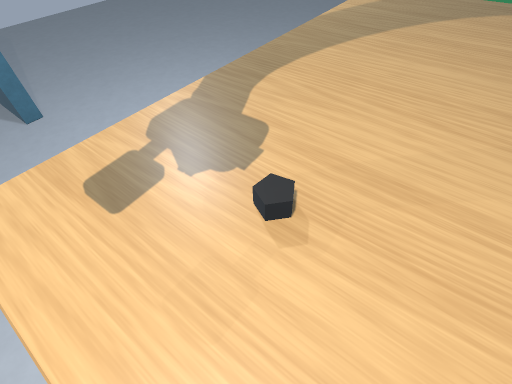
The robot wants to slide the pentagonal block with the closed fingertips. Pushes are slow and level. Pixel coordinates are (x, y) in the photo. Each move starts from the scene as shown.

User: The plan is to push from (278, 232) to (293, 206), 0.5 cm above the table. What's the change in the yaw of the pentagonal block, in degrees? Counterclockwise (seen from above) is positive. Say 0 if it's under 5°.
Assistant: 28

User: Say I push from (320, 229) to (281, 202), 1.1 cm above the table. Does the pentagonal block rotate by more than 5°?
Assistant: No.

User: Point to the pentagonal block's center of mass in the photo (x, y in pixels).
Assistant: (274, 197)

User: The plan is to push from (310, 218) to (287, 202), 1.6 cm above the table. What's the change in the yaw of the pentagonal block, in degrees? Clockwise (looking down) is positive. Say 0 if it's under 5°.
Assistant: 0
